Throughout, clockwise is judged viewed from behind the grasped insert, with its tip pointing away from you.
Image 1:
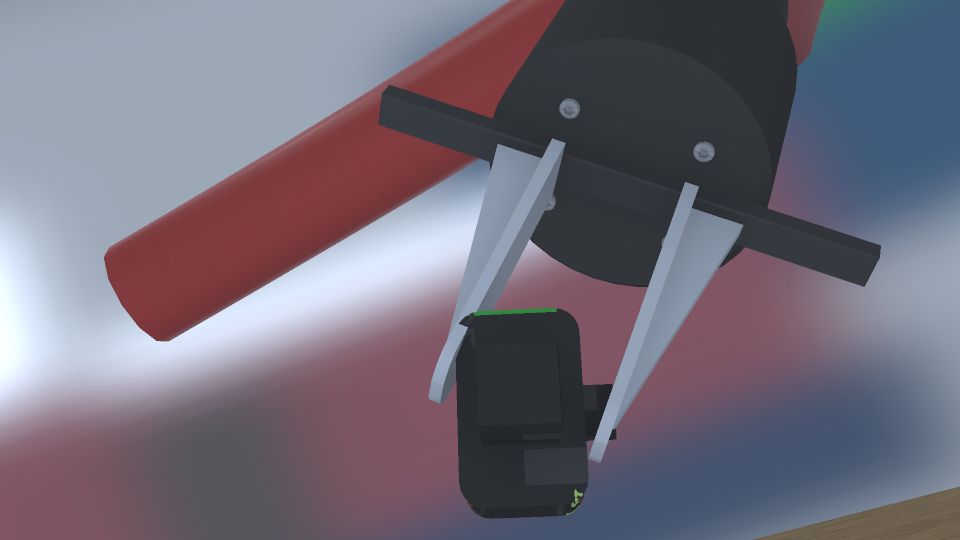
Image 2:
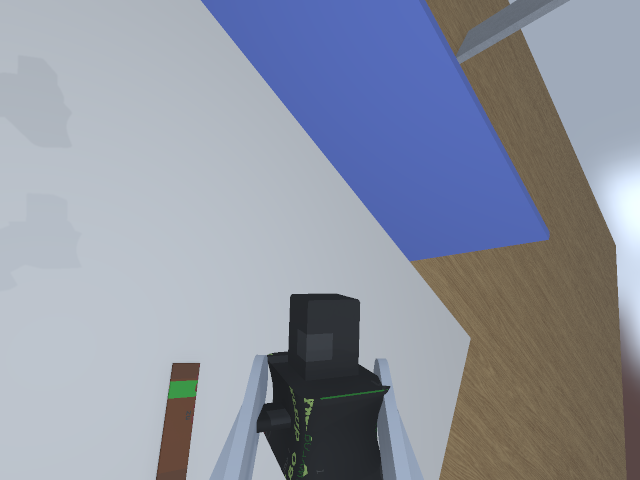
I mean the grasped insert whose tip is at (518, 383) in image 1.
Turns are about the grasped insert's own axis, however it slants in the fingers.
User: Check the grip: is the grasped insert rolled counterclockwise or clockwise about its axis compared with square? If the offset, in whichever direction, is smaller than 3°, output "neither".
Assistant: clockwise
